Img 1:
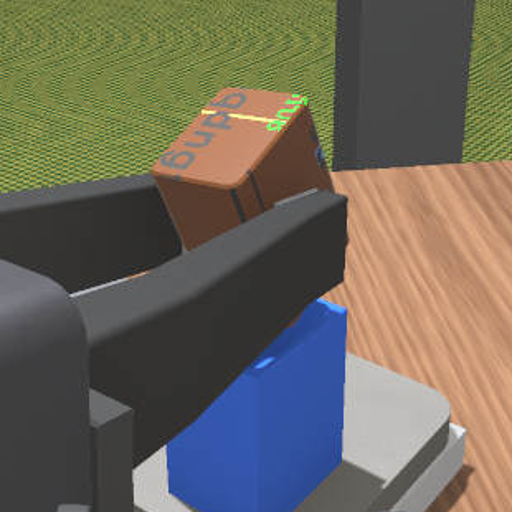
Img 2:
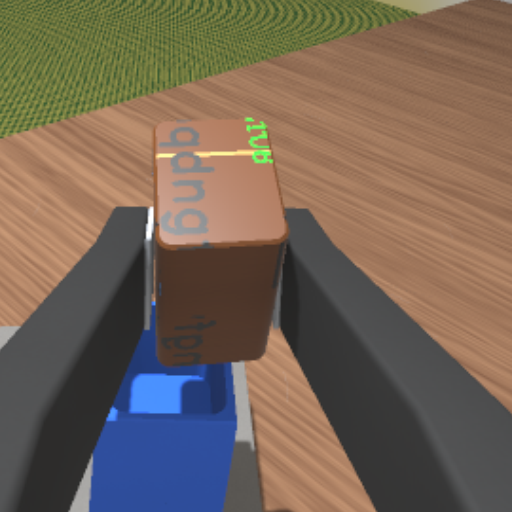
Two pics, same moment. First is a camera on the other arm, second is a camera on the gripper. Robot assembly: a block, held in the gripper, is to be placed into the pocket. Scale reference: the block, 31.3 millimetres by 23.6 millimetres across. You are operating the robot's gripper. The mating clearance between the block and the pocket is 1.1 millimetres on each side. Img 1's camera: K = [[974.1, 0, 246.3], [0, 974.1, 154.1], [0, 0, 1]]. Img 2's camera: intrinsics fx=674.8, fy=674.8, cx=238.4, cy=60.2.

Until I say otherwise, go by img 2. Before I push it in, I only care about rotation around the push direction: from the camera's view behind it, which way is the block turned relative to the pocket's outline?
Counterclockwise
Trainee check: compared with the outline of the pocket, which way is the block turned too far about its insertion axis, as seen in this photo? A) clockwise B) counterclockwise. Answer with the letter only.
B
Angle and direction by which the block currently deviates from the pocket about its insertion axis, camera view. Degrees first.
4° counterclockwise
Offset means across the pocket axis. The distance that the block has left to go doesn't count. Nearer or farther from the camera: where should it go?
nearer
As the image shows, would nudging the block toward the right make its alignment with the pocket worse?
Yes
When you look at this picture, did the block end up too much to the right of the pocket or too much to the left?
right
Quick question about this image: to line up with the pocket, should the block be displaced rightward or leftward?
It should be displaced leftward.
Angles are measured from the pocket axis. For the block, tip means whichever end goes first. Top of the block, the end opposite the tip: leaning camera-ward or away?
Camera-ward
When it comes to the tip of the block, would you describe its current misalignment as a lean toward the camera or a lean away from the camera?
Away
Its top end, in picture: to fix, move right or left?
right
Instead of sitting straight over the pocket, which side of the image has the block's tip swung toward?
Right
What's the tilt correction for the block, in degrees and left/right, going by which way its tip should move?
2° left
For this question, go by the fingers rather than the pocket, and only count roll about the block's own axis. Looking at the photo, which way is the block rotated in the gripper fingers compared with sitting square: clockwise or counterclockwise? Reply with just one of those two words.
counterclockwise
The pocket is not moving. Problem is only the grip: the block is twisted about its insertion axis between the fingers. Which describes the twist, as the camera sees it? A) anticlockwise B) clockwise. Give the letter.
A
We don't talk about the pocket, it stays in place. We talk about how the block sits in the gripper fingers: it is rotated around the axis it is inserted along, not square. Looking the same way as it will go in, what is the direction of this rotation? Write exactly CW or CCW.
CCW
